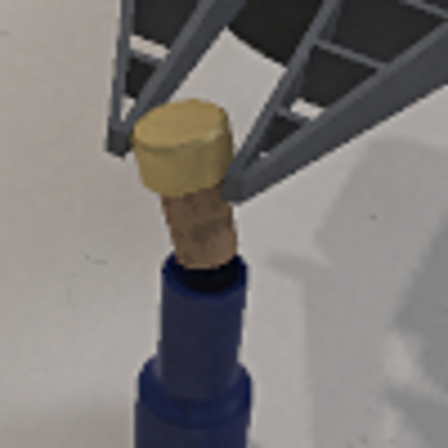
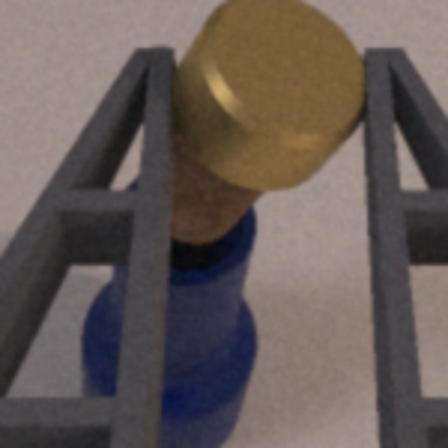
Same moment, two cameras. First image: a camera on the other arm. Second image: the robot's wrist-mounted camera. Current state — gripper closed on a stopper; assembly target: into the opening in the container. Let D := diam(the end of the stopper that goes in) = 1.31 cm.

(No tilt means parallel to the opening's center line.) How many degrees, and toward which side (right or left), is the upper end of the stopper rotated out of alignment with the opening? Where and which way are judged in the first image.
15° to the left

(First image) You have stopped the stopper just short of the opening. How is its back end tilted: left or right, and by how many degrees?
Left, 15°

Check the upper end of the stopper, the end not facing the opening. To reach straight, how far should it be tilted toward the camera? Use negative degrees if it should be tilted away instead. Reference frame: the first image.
7°

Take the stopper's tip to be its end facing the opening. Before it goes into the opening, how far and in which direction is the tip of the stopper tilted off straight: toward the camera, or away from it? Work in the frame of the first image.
7° toward the camera

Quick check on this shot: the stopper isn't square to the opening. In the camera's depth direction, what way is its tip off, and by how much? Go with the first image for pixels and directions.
Toward the camera, 7°
